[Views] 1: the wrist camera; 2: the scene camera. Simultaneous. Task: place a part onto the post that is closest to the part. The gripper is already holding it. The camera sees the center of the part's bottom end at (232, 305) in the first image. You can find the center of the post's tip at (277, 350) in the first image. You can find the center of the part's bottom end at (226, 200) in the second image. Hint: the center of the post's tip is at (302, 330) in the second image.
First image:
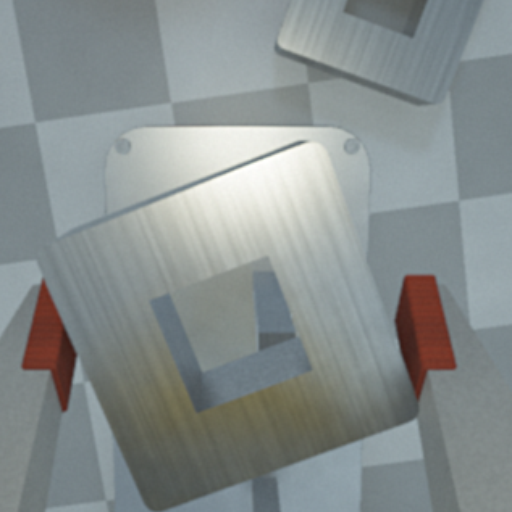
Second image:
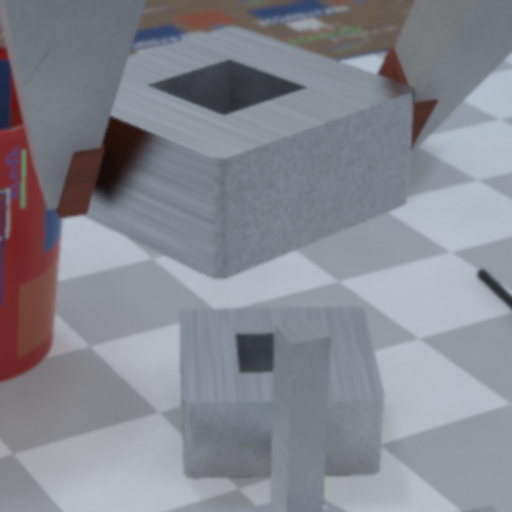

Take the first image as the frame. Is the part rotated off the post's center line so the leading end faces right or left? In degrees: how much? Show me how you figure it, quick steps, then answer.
Leading end at (232, 305)
10 mm back along its center line: (232, 319)
If it were straight, that would be at (232, 319)
The difference has a component of 0.0 px left
At about 6.38 px/mm, that's 0.0 / 6.38 = 0.0 mm
Its back end leans asin(0.0 / 10) = 0° that way
Answer: 0°
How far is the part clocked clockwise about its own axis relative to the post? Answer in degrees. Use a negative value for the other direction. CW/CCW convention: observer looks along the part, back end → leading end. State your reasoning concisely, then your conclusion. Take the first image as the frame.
Across its leading end, its midline runs from (113, 350) to (354, 259)
Matched to the post, that would run from (103, 305) to (362, 305)
So it's rolled about 21° counterclockwise
Answer: -21
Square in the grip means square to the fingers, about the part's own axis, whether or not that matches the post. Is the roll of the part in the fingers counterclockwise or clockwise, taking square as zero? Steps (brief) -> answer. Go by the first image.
Across its leading end, its midline runs from (113, 350) to (354, 259)
Square in the fingers, that would run from (103, 305) to (362, 305)
So it's rolled about 21° counterclockwise
Answer: counterclockwise
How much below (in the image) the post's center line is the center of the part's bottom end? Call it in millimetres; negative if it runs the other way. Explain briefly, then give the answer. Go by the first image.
Leading end at (232, 305), post at (277, 350)
Gap along the axis ≈ 19.5 mm
Pushed straight on, it lands at (233, 282)
Its miss has a component of 67.7 px up in the image
Scale that way ≈ 4.96 px/mm
Offset = 67.7 / 4.96 = 13.6 mm
Answer: -13.6
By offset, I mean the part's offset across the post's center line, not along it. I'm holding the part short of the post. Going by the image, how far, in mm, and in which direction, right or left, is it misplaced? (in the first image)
8.6 mm, left
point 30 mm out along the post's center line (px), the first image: (285, 403)
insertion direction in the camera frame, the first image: [0.00, -0.19, 0.98]
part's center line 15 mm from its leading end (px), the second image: (226, 113)
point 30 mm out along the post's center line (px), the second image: (308, 162)
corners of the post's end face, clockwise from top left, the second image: (274, 324), (313, 317), (331, 336), (291, 343)
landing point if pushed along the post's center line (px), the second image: (225, 304)
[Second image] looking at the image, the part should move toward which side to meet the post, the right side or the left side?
the right side
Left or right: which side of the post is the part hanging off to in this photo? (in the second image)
left
